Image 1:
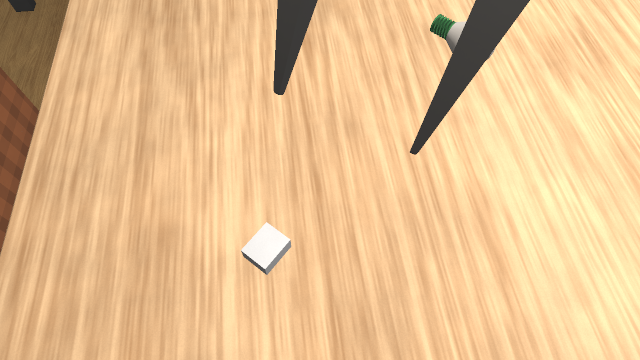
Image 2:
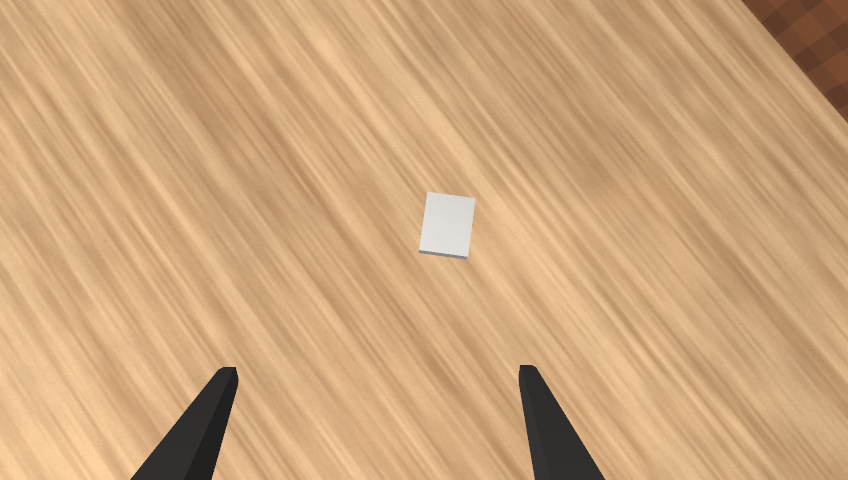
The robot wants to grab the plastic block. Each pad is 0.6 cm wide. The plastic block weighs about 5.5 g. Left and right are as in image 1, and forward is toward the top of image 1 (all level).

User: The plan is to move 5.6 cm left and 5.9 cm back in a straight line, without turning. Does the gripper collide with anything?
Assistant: No.
